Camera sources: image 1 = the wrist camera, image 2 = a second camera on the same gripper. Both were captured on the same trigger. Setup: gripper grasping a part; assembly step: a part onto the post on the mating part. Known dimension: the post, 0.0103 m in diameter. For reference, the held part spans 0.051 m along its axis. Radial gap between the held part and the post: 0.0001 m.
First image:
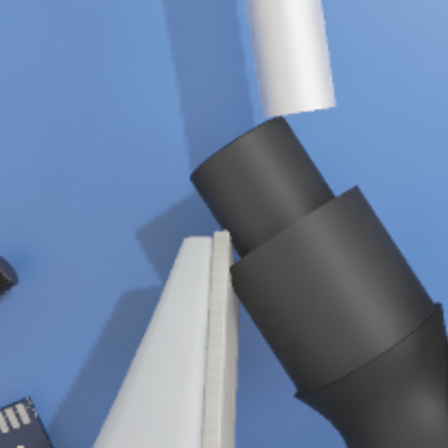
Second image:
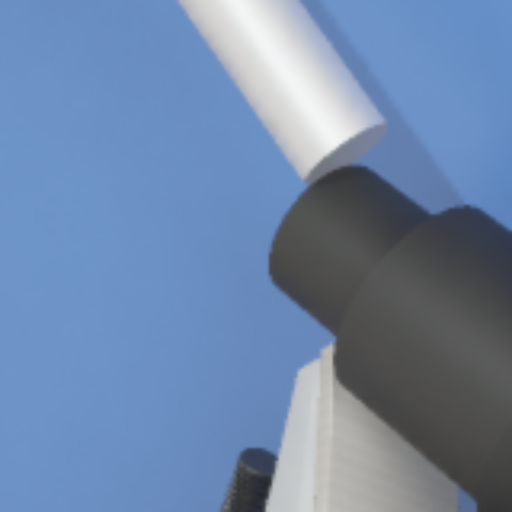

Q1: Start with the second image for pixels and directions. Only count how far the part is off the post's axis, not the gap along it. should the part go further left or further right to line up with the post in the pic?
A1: further right

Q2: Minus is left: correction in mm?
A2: 6 mm

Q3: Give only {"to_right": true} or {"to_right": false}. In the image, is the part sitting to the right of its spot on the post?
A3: {"to_right": false}

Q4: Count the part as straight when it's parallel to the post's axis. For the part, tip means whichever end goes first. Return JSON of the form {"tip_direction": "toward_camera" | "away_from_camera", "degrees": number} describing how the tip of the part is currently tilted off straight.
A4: {"tip_direction": "away_from_camera", "degrees": 21}

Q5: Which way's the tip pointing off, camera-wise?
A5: Away from the camera.

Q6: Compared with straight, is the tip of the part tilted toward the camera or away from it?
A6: The tip is tilted 21° away from the camera.

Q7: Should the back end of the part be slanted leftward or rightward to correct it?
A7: It should be slanted leftward.

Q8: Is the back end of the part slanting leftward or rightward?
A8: It slants rightward.

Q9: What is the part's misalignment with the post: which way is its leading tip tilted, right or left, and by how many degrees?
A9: Left, 15 degrees

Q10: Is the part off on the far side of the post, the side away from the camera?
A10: Yes
